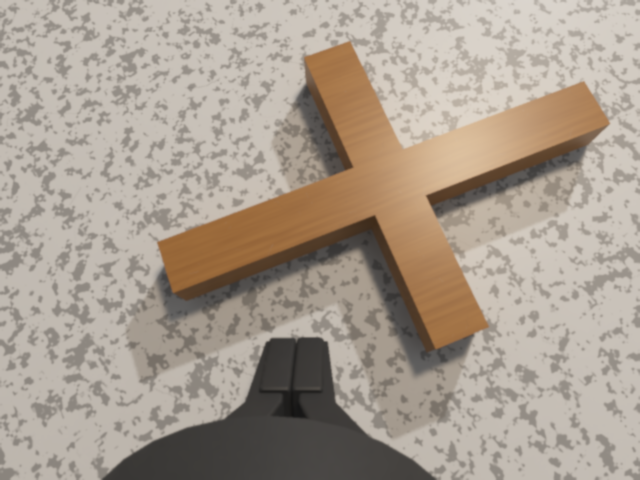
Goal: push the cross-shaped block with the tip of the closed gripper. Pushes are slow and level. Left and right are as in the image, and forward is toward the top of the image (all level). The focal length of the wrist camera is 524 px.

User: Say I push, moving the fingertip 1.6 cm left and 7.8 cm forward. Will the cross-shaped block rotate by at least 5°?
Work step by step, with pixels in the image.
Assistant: The push goes from (297, 361) to (254, 130).
In the image, it goes mostly up.
The center of mass is at (386, 190).
The push's line passes left of the center of mass.
Pushing up, left of the center of mass, turns it clockwise.
Answer: Yes.

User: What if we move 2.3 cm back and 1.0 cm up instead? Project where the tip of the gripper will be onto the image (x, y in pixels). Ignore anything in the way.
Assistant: (294, 445)

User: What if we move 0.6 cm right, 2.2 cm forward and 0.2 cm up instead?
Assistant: (317, 287)
